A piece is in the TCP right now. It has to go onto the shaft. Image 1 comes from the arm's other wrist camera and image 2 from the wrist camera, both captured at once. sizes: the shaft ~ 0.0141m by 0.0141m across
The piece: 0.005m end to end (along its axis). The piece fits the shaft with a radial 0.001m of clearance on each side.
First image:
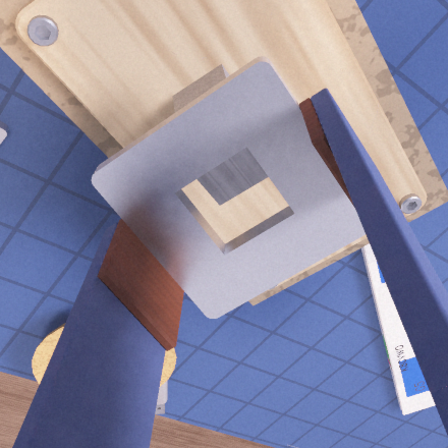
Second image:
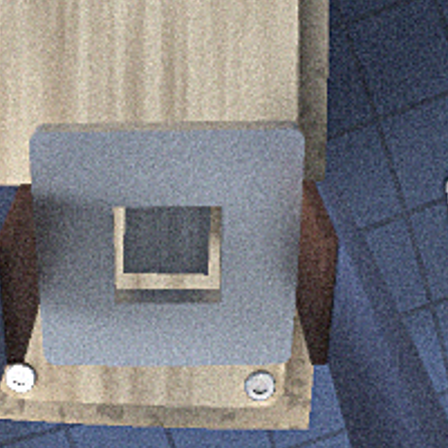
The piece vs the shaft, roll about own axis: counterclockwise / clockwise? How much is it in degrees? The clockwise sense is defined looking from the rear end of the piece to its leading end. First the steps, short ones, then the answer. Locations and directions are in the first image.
Across its leading end, its midline runs from (155, 243) to (322, 139)
Matched to the shaft, that would run from (153, 240) to (323, 142)
So it's rolled about 2° counterclockwise
=> counterclockwise, 2°
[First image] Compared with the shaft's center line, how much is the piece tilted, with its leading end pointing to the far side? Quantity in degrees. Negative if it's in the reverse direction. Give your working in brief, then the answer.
Leading end at (235, 193)
10 mm back along its center line: (235, 216)
If it were straight, that would be at (243, 226)
The difference has a component of 10.3 px to the near side
At about 4.2 px/mm, that's 10.3 / 4.2 = 2.5 mm
Its rear end leans asin(2.5 / 10) = 14° that way, so its leading end points to the far side
=> 14
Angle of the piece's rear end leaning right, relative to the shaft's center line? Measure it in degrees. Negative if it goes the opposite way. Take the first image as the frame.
-6
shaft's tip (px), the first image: (230, 168)
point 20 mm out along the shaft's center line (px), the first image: (246, 231)
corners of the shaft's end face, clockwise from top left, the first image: (182, 162), (241, 126), (275, 172), (219, 205)
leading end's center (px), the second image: (167, 243)
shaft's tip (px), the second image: (166, 232)
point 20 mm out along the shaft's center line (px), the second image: (165, 255)
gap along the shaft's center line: 8.8 mm
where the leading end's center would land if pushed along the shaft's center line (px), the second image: (167, 233)
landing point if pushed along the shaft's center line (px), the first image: (228, 167)
